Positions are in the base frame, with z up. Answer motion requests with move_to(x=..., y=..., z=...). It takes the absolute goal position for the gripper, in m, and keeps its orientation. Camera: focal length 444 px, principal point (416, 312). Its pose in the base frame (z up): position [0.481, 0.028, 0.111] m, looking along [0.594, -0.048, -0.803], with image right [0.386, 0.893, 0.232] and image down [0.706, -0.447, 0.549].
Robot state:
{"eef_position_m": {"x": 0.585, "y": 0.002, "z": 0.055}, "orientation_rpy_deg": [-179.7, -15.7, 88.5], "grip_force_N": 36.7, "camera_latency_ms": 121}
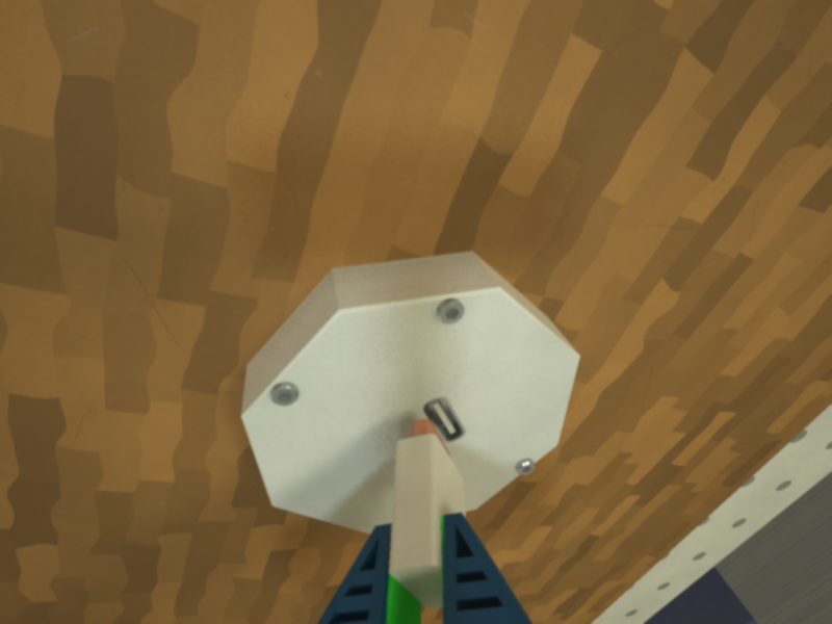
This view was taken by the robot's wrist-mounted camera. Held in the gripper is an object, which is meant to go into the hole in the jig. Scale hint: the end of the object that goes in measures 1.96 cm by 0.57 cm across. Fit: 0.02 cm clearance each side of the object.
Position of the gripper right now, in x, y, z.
{"x": 0.585, "y": 0.002, "z": 0.055}
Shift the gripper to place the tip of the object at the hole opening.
move_to(x=0.588, y=0.007, z=0.049)
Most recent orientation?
[-179.7, -15.7, 88.5]
